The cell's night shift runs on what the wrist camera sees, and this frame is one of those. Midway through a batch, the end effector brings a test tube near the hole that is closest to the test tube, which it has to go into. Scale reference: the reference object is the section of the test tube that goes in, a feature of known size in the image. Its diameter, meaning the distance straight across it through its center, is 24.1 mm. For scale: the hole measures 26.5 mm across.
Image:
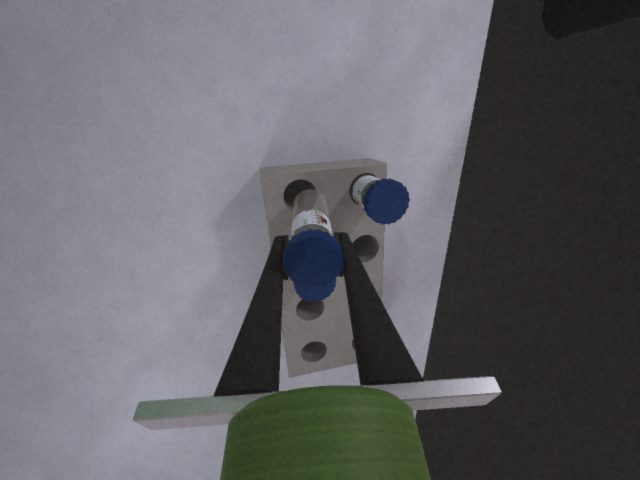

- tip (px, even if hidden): [309, 204]
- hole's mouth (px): [300, 196]
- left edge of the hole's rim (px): [283, 197]
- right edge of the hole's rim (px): [317, 195]
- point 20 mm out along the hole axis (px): [304, 203]

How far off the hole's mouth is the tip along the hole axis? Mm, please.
Hard to tell at this size: roughly 0 to 17 mm. A closer look would settle it.
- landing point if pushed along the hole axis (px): [307, 200]

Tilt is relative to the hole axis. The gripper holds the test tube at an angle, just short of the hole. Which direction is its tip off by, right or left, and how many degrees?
Right, 8.9 degrees

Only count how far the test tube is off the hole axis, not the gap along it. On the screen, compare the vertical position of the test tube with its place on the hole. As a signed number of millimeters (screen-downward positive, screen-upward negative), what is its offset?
+3.5 mm

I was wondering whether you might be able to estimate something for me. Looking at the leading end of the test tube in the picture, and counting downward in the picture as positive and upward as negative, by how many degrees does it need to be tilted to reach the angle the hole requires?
+7.1°

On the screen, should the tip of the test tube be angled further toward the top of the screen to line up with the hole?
No
